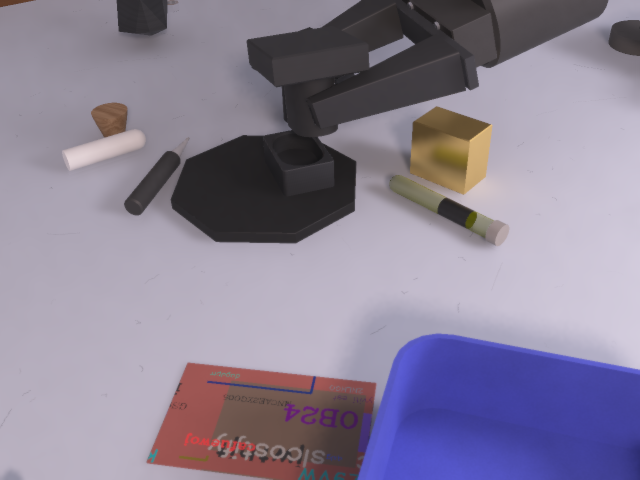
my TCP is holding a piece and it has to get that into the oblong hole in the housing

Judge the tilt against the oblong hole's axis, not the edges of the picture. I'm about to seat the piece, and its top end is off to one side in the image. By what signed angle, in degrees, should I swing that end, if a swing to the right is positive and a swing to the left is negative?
3.0°
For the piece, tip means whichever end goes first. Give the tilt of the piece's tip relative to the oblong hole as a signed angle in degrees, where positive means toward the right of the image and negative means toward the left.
+3.0°
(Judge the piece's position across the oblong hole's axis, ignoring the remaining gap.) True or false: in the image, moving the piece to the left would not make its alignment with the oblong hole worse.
True
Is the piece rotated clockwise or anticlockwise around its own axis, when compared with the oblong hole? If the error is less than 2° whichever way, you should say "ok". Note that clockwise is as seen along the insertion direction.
ok
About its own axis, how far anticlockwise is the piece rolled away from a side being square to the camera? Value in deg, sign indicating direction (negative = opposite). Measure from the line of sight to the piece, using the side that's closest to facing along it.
17.0
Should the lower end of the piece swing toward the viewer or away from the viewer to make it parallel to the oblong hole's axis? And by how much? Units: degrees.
9.7° away
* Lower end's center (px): [312, 126]
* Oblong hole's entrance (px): [297, 147]
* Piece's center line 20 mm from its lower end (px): [309, 92]
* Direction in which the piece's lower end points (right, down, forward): [0.08, 0.88, 0.46]
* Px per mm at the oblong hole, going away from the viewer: 0.9
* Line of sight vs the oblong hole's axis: 59.8°
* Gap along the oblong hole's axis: 14 mm
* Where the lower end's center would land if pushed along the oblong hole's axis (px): [313, 147]
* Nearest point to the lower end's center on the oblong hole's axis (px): [296, 126]
